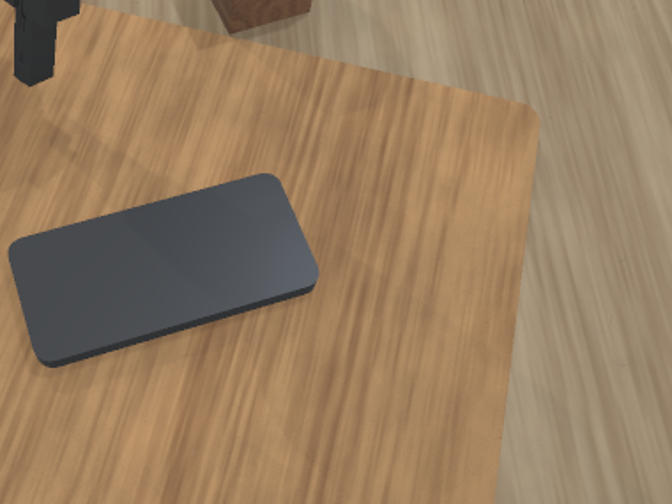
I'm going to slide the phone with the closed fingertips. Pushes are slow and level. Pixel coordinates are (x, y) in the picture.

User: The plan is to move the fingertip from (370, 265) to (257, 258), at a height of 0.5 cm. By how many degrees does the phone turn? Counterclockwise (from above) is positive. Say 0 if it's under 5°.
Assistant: 0
